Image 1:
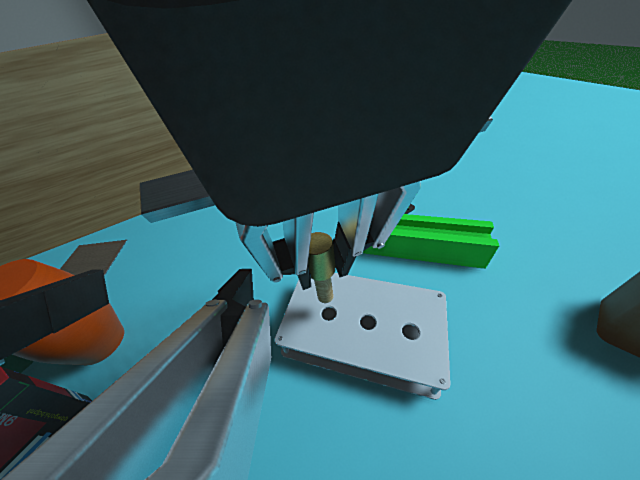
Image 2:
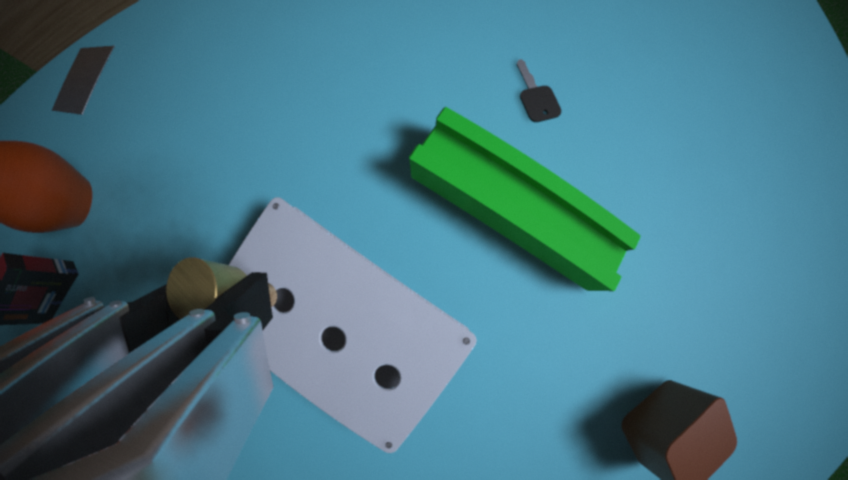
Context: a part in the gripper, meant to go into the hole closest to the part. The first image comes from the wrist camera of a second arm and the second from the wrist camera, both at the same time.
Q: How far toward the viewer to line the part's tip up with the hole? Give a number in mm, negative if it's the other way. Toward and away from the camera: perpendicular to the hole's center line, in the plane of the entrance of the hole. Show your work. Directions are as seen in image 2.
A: Image 2: leading end at (265, 295), hole at (281, 300)
Image 1: leading end at (325, 297), hole at (328, 313)
Let g be the gap along the axis, d the offset away from image 2's camera, and s the offset downward in image 2
s ≈ -3.1 mm
In image 2 it looks 8.1 mm out along the axis: 0.37 g + 0.93 d + 0.02 s = 8.1
In image 1 it looks 13.5 mm out along the axis: 0.47 g - 0.29 d - 0.83 s = 13.5
Solving: g = 23.0 mm, d = -0.4 mm
=> -0.4
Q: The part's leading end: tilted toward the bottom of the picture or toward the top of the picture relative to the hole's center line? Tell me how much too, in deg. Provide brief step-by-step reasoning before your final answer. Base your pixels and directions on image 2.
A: Leading end at (265, 295)
50 mm back along its center line: (215, 292)
If it were straight, that would be at (215, 298)
The difference has a component of 6.4 px toward the top of the picture
At about 2.57 px/mm, that's 6.4 / 2.57 = 2.5 mm
Its back end leans asin(2.5 / 50) = 3° that way, so its leading end points toward the bottom of the picture
=> Down, 3 degrees
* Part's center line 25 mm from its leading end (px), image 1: (322, 280)
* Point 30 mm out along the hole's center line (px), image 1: (326, 296)
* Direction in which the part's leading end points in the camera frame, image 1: [0.12, 0.72, 0.68]
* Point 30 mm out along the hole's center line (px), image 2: (260, 302)
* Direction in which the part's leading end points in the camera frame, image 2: [0.01, 0.18, 0.98]
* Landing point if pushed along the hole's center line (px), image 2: (282, 294)
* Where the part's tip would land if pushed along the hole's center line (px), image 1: (327, 310)
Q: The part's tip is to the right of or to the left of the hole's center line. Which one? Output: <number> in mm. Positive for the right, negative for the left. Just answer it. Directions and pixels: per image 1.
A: -0.6
